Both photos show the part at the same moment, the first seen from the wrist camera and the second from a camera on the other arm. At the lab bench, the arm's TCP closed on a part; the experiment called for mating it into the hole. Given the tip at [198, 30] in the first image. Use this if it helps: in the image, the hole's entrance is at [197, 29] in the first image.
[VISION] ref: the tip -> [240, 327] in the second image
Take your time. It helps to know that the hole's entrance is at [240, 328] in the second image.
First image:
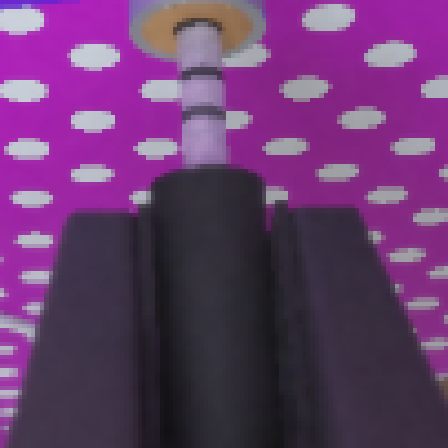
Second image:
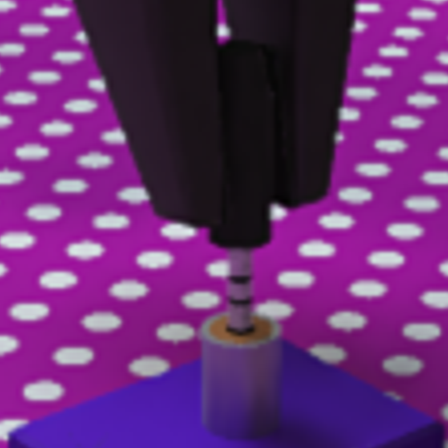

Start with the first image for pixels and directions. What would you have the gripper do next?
It's lined up and straight, so push it straight in.
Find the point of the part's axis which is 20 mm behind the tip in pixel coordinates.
[210, 261]
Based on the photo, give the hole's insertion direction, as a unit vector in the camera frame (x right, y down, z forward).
[-0.02, -0.90, 0.43]
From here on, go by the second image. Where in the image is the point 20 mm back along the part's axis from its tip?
[239, 197]
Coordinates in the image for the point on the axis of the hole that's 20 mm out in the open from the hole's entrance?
[239, 198]
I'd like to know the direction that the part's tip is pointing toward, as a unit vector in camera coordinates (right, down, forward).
[-0.04, 0.86, 0.51]
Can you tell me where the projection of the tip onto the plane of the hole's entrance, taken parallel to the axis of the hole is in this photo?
[240, 328]
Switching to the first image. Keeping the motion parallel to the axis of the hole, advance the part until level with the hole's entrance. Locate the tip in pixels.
[198, 28]
